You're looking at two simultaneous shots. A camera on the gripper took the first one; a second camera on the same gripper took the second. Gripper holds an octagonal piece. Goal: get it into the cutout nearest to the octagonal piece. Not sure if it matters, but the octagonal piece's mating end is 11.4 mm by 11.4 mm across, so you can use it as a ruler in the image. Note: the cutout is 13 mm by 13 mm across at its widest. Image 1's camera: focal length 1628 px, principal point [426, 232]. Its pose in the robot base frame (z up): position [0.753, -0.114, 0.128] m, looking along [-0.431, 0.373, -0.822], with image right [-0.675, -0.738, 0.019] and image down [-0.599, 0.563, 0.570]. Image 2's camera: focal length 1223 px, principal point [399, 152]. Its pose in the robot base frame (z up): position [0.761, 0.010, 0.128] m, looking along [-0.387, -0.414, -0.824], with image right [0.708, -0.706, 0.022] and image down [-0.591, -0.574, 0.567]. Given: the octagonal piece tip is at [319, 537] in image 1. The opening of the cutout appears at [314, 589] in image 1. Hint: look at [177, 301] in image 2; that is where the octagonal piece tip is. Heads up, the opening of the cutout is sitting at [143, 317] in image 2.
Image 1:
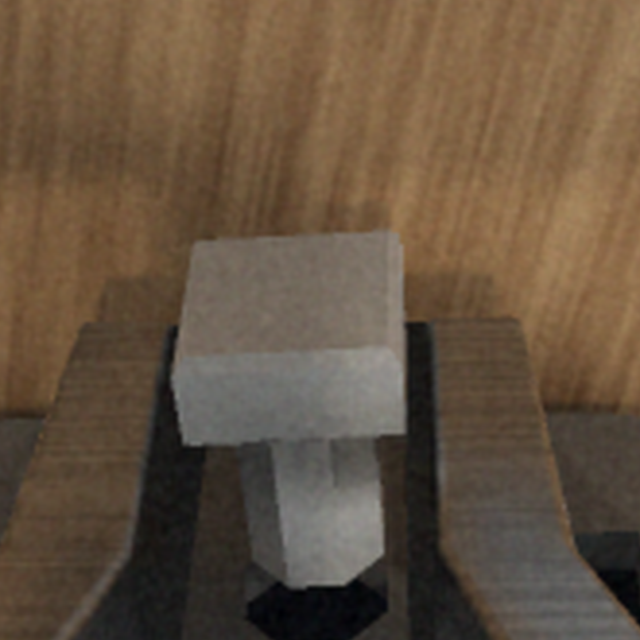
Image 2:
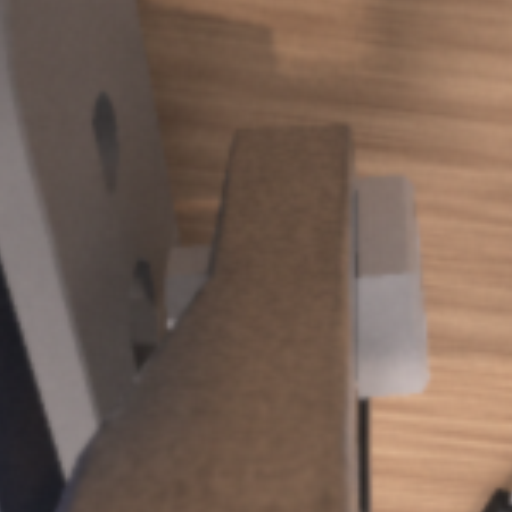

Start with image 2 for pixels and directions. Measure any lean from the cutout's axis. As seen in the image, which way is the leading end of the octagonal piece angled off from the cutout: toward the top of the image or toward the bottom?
bottom
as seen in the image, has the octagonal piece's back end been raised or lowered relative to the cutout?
it's been raised.
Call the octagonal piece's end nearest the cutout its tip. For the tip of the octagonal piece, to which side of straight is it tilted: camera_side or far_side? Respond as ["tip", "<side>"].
["tip", "far_side"]
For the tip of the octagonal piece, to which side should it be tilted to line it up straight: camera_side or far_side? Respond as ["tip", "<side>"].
["tip", "camera_side"]
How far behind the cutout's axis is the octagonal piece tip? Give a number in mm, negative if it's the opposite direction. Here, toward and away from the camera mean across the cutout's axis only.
2.5
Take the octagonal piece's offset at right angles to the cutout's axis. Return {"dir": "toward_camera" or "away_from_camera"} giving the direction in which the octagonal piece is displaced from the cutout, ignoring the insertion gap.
{"dir": "away_from_camera"}
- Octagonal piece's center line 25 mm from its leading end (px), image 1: [293, 314]
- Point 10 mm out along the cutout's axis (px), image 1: [310, 506]
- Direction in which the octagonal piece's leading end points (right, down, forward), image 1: [0.05, 0.82, 0.57]
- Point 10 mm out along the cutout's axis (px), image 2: [234, 313]
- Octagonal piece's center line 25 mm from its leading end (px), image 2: [400, 282]
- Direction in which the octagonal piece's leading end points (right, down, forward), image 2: [-1.00, 0.09, 0.03]
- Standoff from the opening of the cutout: 3.3 mm
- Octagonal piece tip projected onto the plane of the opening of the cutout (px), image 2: [148, 302]
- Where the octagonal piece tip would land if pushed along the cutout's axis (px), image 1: [320, 564]
